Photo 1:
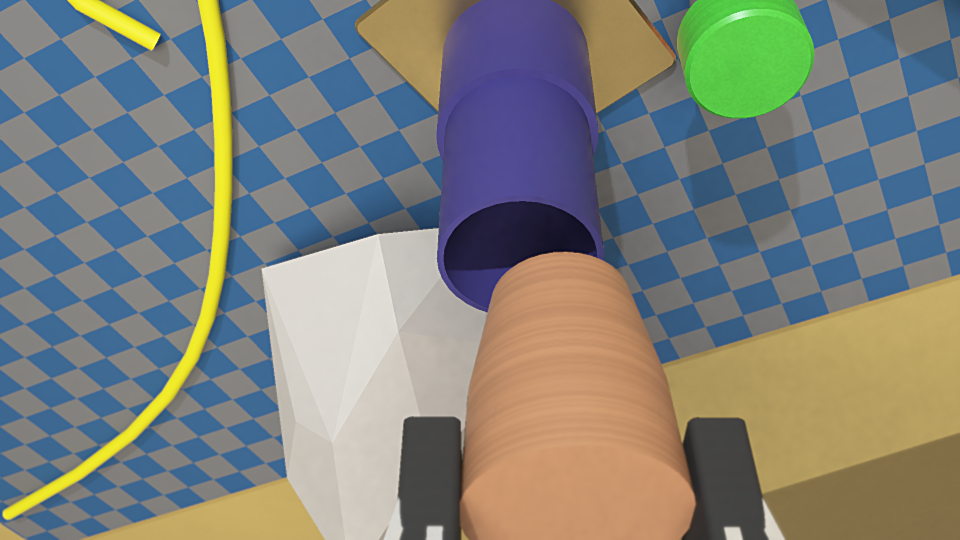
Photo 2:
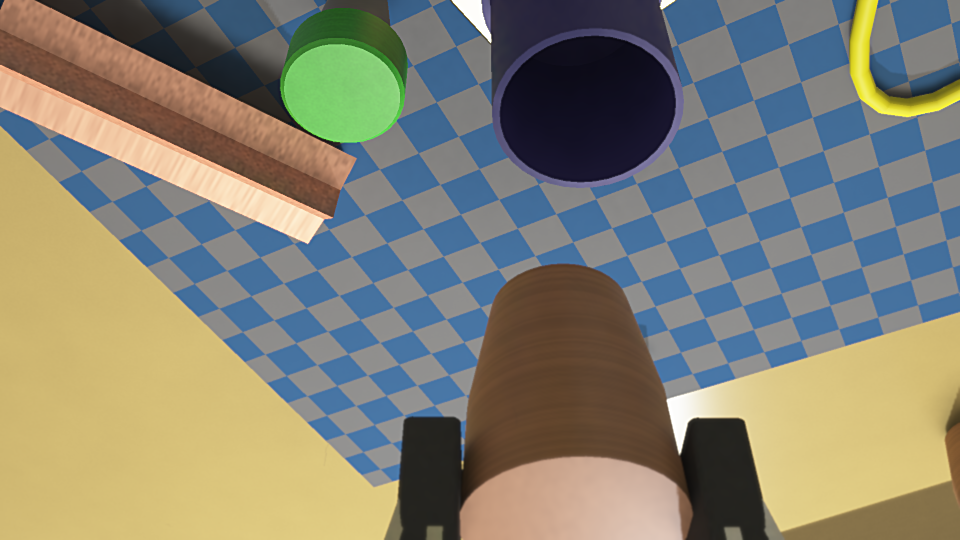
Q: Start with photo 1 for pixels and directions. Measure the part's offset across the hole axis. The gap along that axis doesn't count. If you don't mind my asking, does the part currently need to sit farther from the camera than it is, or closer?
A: farther
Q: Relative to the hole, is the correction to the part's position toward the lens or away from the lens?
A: Away from the lens
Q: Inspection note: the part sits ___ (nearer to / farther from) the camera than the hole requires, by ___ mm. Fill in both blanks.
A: Nearer to, 19 mm
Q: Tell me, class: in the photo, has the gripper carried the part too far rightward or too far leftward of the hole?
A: It has carried it too far rightward.
